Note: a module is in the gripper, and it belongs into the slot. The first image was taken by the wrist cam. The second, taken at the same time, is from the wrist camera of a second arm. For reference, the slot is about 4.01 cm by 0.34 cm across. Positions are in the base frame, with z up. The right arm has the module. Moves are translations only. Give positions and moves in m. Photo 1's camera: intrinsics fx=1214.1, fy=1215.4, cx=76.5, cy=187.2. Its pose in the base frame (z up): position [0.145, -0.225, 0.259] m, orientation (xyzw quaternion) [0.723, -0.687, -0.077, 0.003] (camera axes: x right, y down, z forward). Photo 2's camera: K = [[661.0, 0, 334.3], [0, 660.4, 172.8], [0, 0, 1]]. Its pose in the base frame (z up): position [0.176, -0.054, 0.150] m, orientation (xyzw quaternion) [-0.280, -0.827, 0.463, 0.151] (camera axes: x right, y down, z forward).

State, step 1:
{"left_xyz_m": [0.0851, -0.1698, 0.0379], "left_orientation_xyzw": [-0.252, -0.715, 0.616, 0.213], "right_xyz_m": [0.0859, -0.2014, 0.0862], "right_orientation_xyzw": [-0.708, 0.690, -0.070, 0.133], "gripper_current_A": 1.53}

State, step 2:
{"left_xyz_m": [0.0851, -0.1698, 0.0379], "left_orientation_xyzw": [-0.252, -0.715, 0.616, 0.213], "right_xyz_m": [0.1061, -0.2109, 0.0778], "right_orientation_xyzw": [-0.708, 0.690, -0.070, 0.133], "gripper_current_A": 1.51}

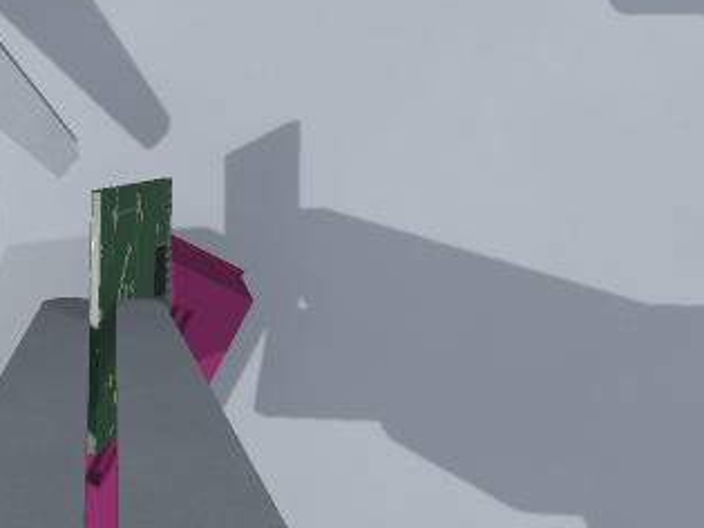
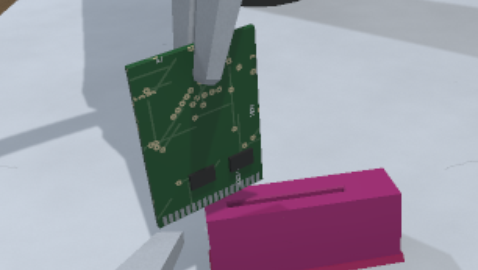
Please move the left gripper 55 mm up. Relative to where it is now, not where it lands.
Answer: [0.0000, 0.0000, 0.0550]

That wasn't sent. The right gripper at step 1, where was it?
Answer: [0.0859, -0.2014, 0.0862]

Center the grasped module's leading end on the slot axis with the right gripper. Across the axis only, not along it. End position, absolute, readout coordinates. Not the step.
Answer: [0.0805, -0.2066, 0.0772]
